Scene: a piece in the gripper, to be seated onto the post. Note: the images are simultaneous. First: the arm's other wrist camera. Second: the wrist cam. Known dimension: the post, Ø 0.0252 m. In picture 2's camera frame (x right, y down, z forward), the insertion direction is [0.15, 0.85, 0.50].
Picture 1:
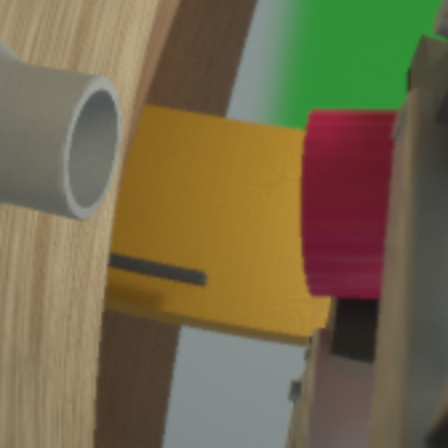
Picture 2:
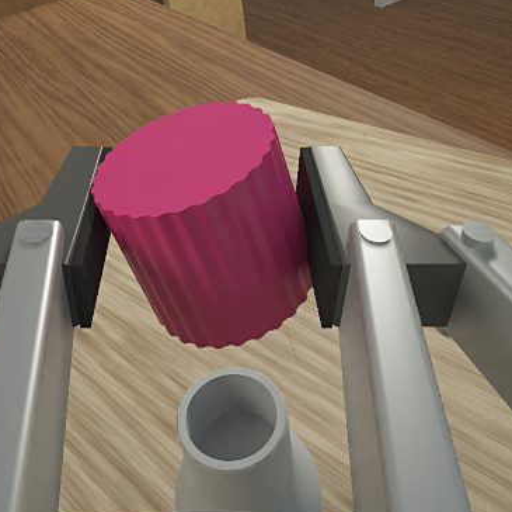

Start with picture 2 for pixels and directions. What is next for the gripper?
Swing the piece's back end 9.8° right, pivoting on its leading end. Move the piece 6 mm left and 2 mm closer to the camera. Then slide it straight on.
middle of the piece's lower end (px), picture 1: x=313, y=203
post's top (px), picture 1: x=94, y=149
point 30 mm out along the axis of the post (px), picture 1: x=261, y=178
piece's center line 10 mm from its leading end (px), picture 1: x=371, y=203
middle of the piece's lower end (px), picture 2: x=233, y=276
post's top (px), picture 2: x=231, y=414
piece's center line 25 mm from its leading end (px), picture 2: x=190, y=174
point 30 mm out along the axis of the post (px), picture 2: x=211, y=322
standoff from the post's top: 39 mm
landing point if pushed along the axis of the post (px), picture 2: x=255, y=401
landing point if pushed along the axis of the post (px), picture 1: x=103, y=166
